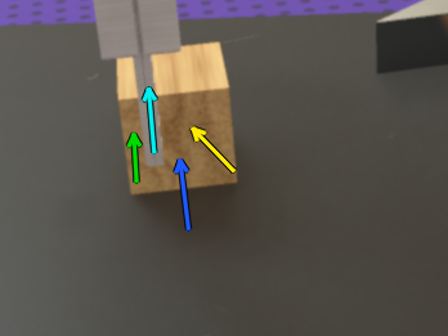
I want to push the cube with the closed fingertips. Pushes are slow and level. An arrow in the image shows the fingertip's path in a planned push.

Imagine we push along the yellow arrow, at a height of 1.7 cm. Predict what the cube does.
It slides, and turns counterclockwise by about 20° (seen from above).
